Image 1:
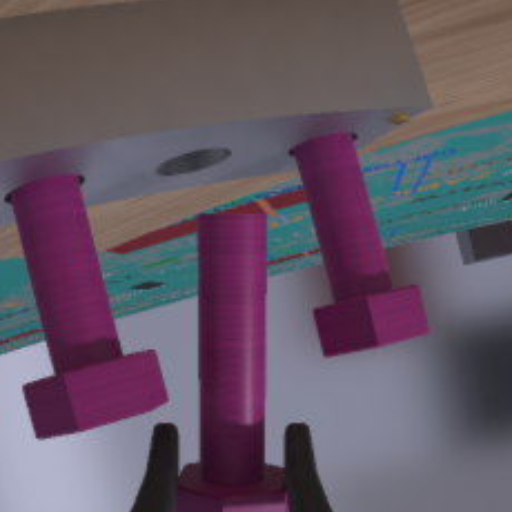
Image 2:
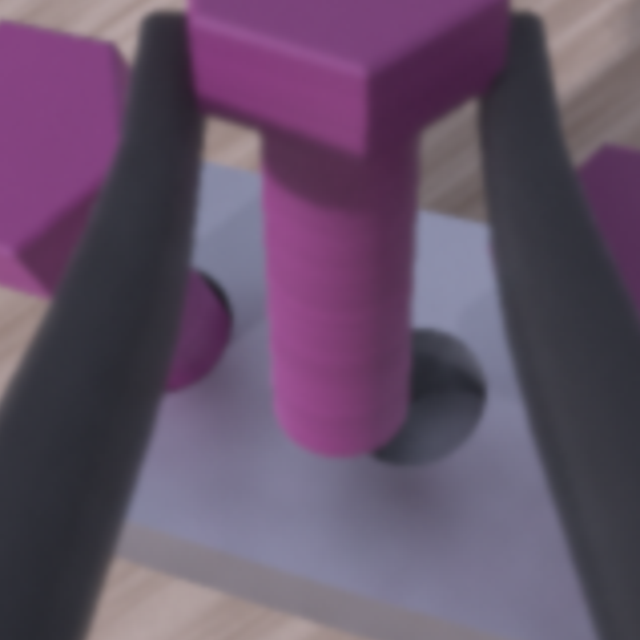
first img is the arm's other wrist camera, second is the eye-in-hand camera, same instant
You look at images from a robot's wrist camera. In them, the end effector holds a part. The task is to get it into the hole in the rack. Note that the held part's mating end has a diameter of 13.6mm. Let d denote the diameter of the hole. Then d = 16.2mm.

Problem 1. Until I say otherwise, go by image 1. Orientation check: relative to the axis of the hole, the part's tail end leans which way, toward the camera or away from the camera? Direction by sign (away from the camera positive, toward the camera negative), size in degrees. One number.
9

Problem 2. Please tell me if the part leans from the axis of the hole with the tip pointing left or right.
Right

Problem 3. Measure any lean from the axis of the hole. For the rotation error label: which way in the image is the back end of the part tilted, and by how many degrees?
Left, 15°

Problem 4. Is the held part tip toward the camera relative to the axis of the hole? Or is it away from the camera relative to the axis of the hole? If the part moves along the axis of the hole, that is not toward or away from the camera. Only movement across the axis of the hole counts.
Toward

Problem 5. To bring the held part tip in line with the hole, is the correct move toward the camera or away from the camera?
Away

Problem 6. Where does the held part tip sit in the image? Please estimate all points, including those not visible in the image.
(232, 214)

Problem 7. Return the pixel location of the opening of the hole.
(193, 162)

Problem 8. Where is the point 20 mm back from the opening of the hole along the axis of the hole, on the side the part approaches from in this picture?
(217, 253)

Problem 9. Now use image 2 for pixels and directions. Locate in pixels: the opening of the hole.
(413, 396)

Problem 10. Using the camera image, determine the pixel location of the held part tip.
(340, 399)

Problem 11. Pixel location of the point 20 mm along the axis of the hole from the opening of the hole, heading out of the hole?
(370, 322)

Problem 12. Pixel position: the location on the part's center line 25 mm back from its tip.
(340, 255)

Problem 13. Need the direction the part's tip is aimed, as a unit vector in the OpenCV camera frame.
[0.00, 0.66, 0.75]

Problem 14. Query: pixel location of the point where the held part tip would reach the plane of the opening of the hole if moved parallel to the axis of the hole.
(372, 445)

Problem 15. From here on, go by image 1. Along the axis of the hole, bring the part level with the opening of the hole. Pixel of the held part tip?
(214, 149)
